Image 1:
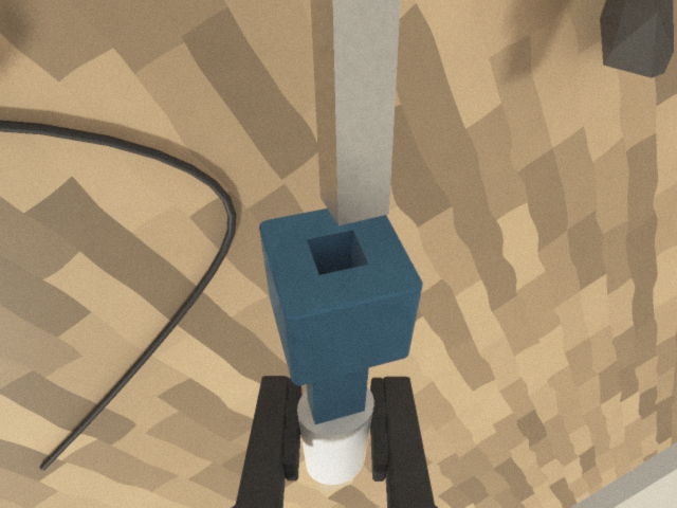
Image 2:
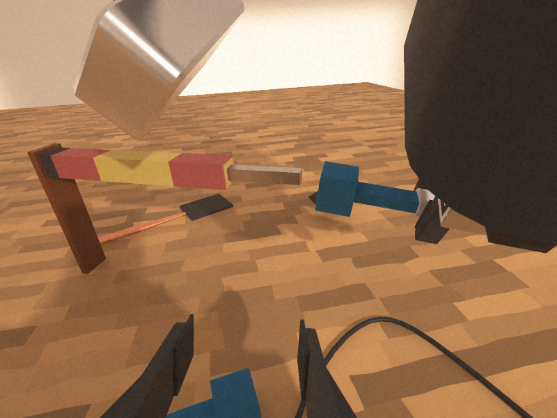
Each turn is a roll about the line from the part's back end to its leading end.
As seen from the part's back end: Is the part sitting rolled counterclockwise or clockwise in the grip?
clockwise
